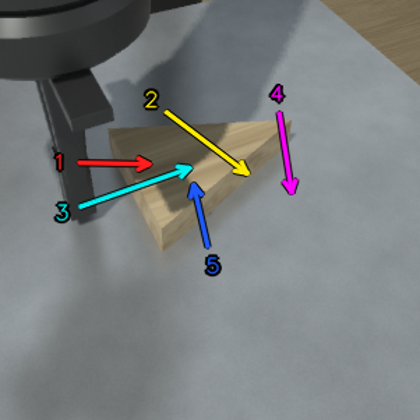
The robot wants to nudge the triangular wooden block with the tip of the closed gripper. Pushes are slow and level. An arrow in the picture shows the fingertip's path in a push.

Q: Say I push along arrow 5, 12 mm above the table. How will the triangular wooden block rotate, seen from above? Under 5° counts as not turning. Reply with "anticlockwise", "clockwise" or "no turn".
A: clockwise
